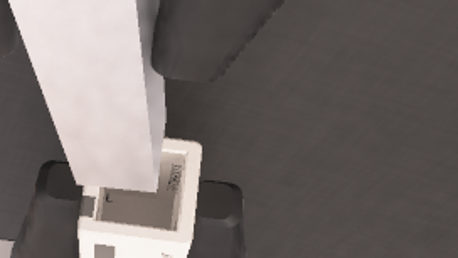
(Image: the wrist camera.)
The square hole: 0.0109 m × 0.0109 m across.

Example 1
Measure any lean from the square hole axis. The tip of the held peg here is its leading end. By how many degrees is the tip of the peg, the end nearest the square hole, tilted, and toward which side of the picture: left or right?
6° to the right

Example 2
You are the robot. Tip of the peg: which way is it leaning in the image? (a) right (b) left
a

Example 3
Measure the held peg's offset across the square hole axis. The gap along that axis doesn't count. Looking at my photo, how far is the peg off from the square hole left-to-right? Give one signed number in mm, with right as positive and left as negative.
-2.9 mm

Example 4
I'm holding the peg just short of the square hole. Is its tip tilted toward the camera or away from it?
Away from the camera.

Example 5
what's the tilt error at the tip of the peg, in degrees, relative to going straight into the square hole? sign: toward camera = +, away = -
-2°
